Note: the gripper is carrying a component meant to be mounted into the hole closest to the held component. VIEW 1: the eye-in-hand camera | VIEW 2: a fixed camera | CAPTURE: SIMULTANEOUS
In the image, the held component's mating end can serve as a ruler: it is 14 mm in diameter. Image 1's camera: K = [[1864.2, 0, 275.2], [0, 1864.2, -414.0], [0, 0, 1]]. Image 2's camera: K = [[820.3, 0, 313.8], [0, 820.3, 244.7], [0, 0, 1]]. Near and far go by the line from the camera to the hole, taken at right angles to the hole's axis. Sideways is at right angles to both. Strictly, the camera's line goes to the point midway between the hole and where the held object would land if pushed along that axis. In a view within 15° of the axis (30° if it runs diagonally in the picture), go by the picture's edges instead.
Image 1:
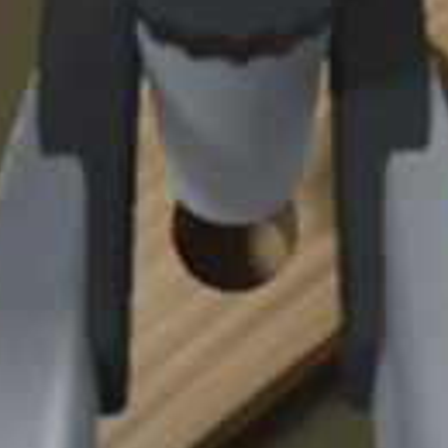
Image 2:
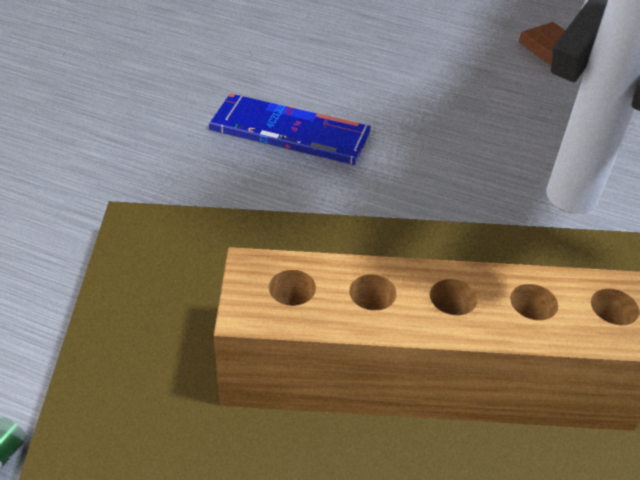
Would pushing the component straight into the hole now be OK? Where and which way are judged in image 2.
Yes. It's lined up and straight, so guide it straight in.
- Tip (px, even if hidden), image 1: (235, 149)
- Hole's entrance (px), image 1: (234, 225)
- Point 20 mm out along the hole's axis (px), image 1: (234, 194)
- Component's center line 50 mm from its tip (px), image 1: (234, 8)
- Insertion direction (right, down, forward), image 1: [-0.02, 0.47, 0.88]
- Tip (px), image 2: (571, 198)
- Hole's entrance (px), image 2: (534, 301)
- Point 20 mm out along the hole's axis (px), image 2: (549, 258)
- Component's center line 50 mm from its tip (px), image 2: (629, 38)
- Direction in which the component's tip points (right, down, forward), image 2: [-0.04, 0.69, 0.72]
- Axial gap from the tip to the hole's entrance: 44 mm
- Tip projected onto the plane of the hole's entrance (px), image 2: (534, 301)
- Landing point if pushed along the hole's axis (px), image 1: (234, 226)
